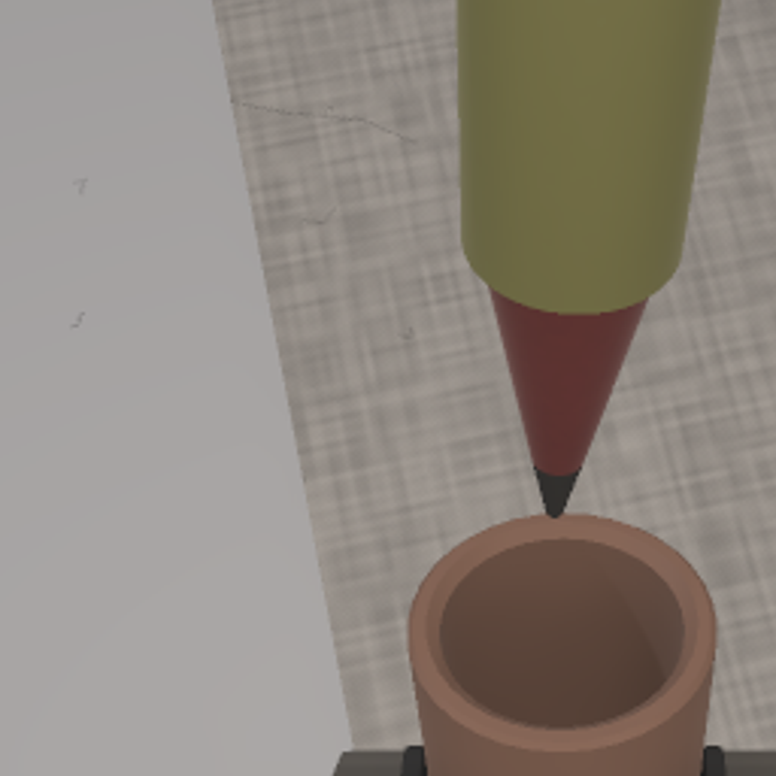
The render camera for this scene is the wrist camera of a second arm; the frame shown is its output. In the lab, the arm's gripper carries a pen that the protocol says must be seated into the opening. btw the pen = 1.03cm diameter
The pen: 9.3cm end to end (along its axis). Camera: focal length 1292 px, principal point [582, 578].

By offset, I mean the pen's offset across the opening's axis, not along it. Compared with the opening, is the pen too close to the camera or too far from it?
Too far
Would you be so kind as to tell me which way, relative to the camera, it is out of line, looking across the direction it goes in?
Away from the camera
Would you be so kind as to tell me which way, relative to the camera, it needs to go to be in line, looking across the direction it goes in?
Toward the camera
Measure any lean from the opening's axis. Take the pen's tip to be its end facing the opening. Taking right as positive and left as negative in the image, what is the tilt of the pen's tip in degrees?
-3°
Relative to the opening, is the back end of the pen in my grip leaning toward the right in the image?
Yes
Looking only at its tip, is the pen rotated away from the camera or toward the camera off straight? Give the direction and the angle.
Away from the camera, 6°
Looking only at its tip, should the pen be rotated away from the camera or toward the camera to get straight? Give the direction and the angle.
Toward the camera, 6°
